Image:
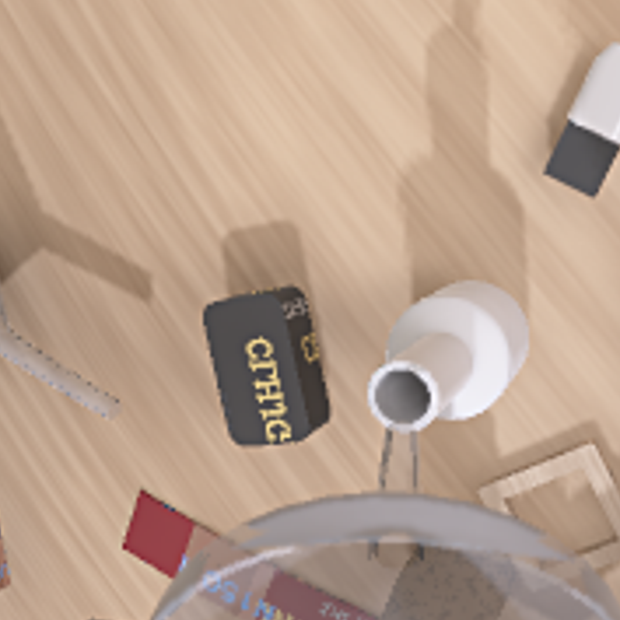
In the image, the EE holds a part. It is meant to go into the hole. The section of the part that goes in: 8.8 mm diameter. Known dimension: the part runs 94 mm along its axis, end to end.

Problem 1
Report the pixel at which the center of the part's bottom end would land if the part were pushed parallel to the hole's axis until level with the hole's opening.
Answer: (418, 419)
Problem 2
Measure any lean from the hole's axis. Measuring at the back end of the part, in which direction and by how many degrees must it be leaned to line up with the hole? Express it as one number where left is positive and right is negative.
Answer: +16°
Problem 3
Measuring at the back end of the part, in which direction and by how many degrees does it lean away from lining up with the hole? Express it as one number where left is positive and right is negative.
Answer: -16°
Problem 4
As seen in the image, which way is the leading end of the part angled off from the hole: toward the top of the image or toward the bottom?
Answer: top
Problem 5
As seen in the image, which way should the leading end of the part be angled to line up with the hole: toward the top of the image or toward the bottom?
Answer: bottom
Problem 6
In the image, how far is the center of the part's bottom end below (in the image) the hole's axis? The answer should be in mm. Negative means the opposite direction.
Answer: 5.1
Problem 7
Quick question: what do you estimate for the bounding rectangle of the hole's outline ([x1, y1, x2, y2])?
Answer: [374, 369, 430, 424]
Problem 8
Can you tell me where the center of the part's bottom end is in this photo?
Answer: (401, 435)
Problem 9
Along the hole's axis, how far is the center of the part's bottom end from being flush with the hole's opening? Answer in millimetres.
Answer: 12.5 mm
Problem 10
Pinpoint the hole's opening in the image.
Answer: (402, 396)
